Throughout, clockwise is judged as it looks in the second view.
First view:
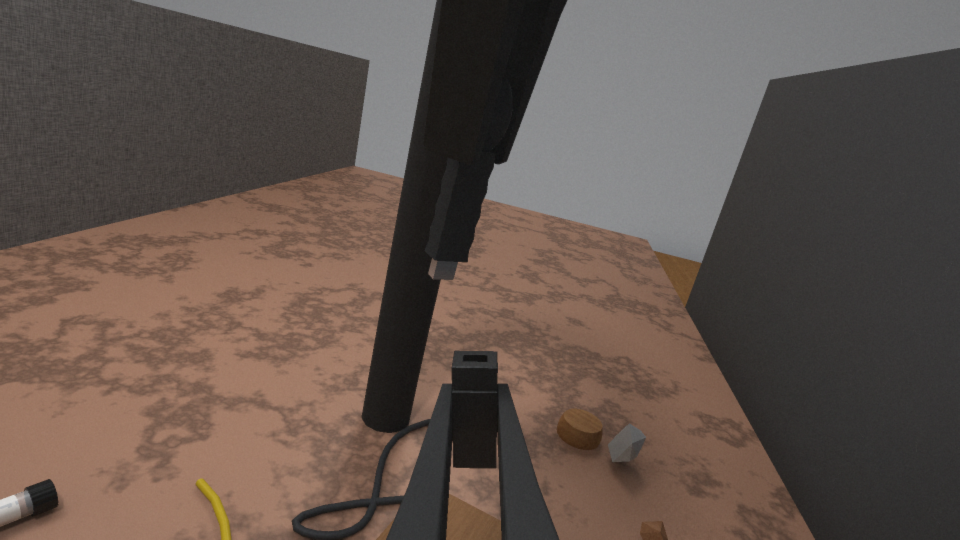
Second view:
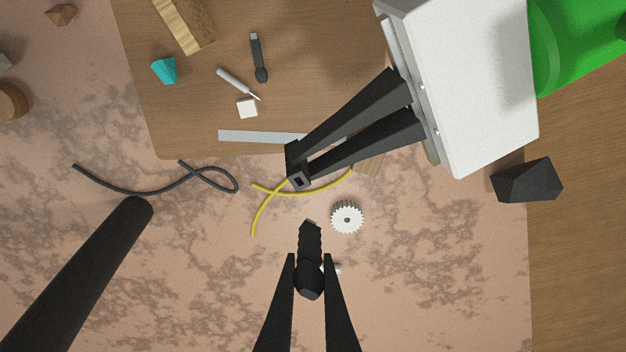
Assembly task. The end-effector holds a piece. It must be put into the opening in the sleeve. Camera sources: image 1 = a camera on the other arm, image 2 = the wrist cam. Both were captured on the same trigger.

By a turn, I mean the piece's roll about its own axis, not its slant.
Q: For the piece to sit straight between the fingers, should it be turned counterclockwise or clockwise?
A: Counterclockwise
